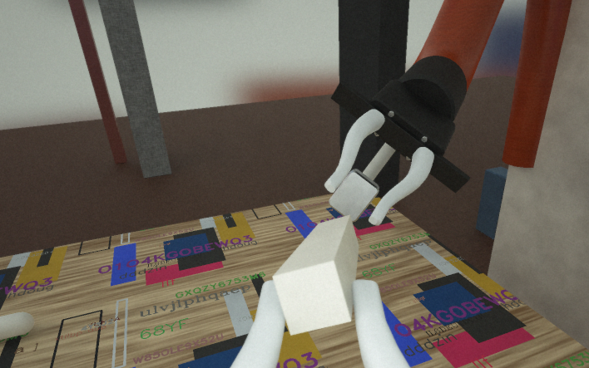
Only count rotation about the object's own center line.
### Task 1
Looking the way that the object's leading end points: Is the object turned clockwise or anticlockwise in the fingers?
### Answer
Anticlockwise

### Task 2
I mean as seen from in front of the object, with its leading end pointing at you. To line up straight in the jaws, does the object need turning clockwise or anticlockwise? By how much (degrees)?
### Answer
Anticlockwise, 16°

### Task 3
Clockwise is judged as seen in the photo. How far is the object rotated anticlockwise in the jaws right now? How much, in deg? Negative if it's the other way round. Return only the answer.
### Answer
16
